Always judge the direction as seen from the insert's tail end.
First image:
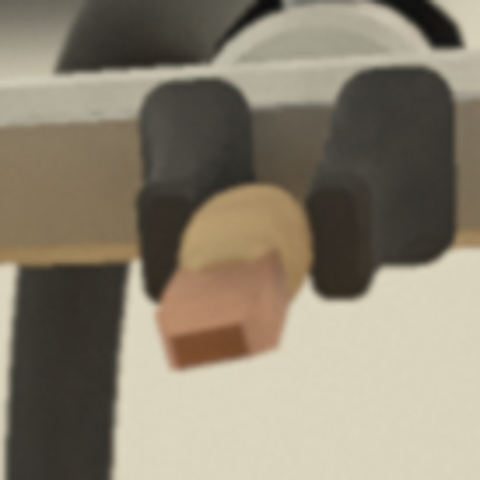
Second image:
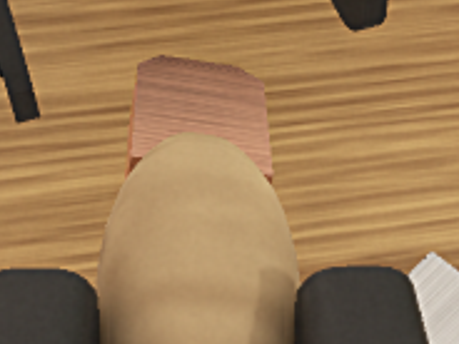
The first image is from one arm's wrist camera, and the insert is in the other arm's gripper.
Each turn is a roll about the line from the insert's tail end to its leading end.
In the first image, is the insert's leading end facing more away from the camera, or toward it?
toward

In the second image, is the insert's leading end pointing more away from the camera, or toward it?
away

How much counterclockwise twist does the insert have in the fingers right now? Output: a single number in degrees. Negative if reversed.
-10
